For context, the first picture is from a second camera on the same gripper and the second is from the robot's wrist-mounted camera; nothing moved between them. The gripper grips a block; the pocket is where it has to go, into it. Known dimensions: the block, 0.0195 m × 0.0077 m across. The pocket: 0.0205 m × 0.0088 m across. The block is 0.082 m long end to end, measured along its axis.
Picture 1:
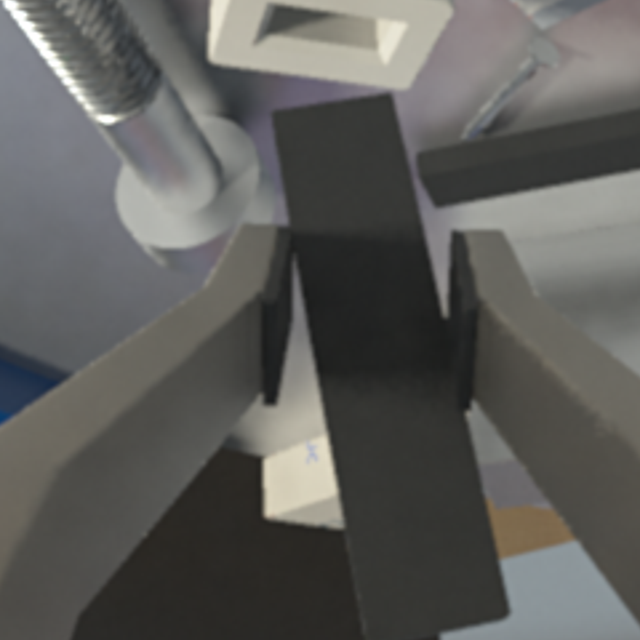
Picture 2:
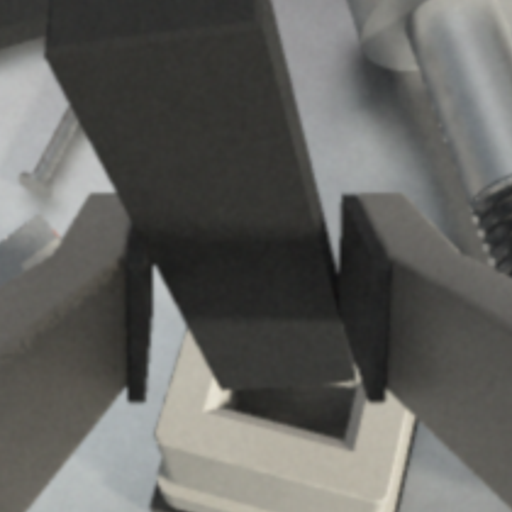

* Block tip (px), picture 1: [331, 111]
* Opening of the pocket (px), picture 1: [329, 35]
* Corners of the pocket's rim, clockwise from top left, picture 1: [275, 10], [394, 28], [379, 58], [263, 42]
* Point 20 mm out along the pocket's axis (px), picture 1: [332, 134]
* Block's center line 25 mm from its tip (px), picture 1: [360, 252]
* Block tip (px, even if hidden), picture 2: [287, 362]
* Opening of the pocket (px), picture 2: [287, 394]
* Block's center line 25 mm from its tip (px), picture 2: [259, 288]
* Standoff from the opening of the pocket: 15.6 mm
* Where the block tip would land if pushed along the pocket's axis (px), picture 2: [287, 394]
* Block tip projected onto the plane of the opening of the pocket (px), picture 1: [329, 35]

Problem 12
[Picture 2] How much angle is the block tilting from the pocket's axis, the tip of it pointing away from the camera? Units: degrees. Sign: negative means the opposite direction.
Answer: -4

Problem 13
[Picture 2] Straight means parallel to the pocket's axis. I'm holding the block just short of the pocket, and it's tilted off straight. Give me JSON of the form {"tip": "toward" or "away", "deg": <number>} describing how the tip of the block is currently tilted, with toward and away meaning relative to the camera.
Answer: {"tip": "toward", "deg": 4}

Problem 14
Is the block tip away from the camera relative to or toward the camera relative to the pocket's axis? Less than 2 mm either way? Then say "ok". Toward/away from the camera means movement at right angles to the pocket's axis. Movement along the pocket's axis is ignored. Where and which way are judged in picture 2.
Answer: ok

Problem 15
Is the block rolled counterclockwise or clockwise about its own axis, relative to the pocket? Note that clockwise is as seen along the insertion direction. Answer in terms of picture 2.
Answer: Counterclockwise
